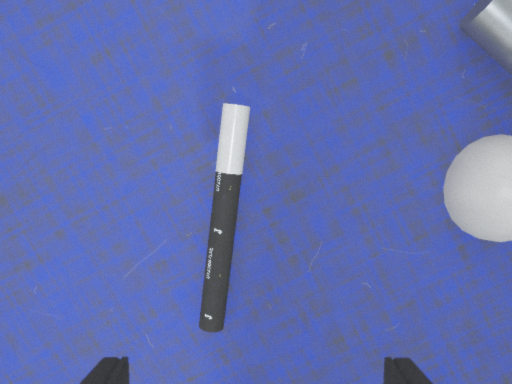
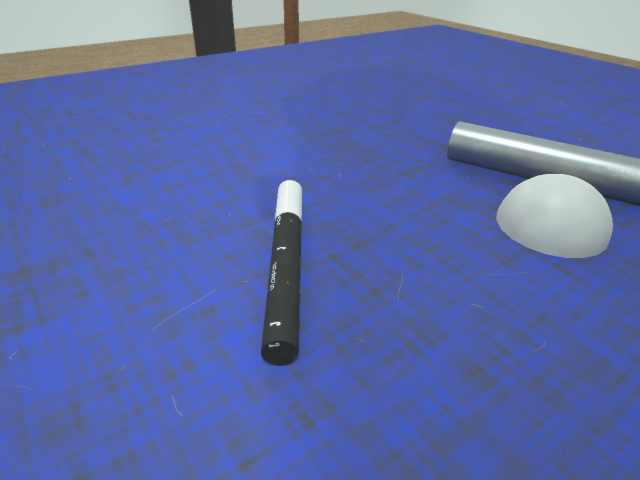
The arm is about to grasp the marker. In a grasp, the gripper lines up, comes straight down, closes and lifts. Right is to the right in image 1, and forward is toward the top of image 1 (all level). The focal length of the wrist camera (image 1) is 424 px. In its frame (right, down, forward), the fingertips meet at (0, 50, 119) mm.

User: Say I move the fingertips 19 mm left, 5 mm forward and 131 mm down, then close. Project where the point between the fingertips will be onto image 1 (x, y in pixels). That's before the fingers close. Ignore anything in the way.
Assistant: (225, 236)

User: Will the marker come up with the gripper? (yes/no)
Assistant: no
